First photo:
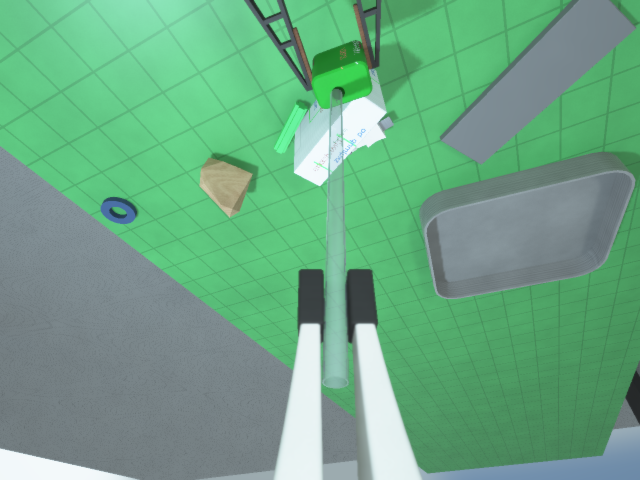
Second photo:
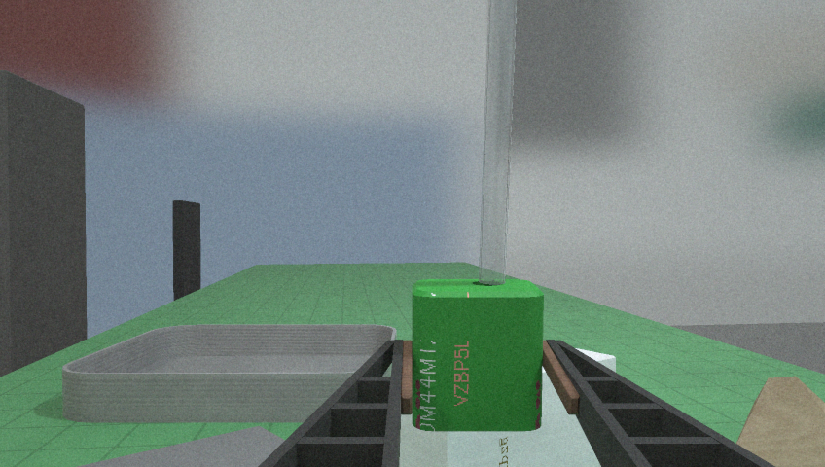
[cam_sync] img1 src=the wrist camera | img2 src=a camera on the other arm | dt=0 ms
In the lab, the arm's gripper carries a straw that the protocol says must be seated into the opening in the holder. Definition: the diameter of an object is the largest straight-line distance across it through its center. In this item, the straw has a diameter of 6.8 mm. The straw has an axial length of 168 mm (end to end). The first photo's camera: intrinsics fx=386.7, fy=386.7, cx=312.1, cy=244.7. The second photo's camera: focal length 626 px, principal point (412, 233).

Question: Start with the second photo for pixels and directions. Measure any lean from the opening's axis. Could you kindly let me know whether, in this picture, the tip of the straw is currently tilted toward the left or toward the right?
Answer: The tip is tilted toward the left.

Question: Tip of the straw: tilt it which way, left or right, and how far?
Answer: 2° to the right

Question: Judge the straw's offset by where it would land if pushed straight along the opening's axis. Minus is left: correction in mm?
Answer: -1.2 mm

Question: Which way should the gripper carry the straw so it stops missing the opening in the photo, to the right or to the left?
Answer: It should carry it to the left.

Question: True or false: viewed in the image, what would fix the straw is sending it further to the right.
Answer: False
